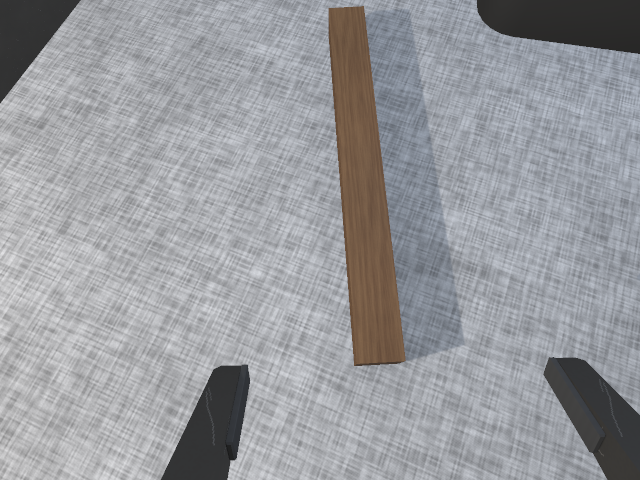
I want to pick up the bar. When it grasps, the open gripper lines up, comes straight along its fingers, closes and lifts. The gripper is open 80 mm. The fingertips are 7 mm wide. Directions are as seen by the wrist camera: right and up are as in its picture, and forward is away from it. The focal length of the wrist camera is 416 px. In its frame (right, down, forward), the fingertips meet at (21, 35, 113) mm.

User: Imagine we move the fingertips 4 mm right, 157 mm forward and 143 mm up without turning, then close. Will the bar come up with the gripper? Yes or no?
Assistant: Yes
